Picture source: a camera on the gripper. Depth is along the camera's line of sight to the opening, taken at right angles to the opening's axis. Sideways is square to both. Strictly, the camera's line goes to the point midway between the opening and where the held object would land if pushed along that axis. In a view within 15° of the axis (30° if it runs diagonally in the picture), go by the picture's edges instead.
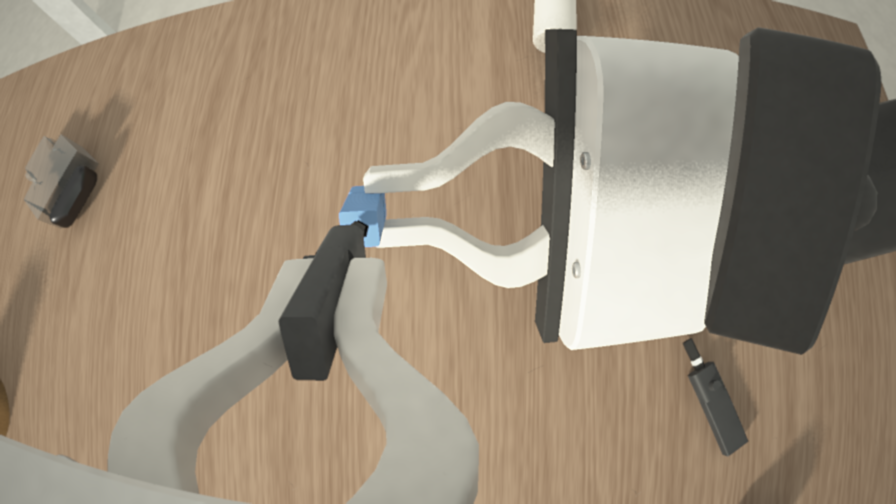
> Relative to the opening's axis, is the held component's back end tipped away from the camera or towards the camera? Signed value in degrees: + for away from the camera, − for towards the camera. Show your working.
If it were straight, the held component would be seen about 25° from end-on
It's seen about 22° from end-on
Its back end leans 25 - 22 = 3° towards the camera, so its tip points away from the camera
=> -3

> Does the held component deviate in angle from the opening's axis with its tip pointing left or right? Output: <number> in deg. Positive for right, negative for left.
2

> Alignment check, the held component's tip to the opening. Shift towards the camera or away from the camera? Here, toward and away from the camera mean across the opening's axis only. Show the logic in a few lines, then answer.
Tip at (356, 229), opening at (359, 229)
Gap along the axis ≈ 3.4 mm
Pushed straight in, it lands at (358, 224)
Its miss has a component of 4.7 px towards the camera
Scale that way ≈ 3.27 px/mm
Offset = 4.7 / 3.27 = 1.4 mm
=> away

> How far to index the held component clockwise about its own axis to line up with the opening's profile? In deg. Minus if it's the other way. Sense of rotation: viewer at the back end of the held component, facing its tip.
0
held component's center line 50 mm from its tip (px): (312, 328)
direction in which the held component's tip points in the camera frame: [-0.01, -0.39, 0.92]
